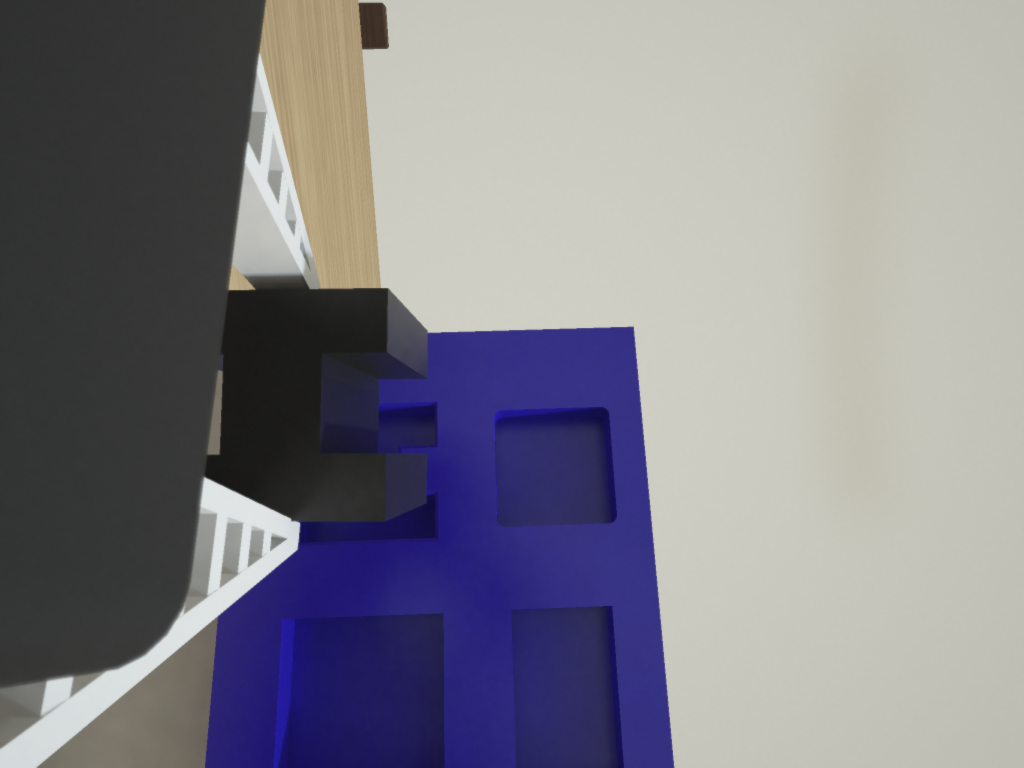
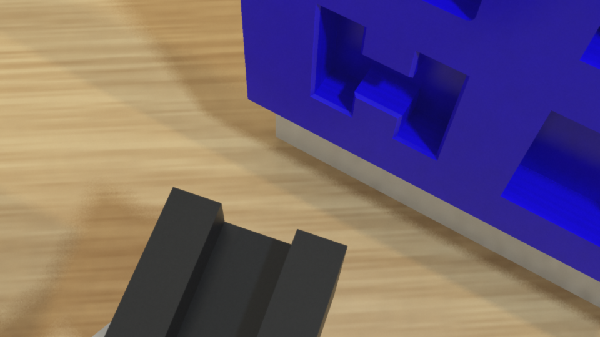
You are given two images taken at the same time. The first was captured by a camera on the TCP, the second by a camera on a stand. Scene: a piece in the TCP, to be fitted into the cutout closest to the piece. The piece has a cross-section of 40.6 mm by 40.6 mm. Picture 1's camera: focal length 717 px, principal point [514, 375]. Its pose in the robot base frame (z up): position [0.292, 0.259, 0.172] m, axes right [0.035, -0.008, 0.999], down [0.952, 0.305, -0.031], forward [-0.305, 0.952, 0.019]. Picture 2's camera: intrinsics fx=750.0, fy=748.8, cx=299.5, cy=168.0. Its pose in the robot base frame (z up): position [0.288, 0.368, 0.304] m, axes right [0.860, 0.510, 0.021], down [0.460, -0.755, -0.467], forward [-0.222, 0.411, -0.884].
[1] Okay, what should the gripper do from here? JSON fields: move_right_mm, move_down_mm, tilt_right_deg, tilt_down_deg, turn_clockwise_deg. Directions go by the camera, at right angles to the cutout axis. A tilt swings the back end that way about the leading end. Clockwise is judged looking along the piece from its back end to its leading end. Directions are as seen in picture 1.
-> {"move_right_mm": -4.9, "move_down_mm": 2.4, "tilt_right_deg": 3, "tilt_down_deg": -12, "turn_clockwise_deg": -2}
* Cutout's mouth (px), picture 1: [367, 471]
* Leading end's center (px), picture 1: [341, 416]
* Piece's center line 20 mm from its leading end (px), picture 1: [315, 411]
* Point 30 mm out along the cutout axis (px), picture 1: [346, 451]
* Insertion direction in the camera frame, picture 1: [-0.01, 0.31, 0.95]
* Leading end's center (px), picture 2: [260, 245]
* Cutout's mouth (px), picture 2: [380, 87]
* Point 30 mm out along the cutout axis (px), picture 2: [327, 168]
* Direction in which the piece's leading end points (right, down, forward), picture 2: [0.33, -0.86, 0.40]
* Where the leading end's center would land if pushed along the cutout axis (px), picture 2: [375, 73]
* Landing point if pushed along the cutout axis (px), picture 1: [383, 463]

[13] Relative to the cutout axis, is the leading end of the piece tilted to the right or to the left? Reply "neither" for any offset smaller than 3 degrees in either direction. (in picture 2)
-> Left

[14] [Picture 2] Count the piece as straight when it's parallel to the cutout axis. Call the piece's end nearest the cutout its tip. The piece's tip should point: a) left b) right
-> b
